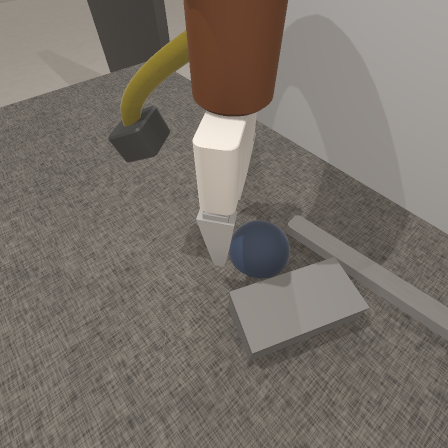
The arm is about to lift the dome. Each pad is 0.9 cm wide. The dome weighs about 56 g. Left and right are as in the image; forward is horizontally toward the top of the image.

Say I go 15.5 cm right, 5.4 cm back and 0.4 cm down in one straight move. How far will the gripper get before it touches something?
About 4.3 cm
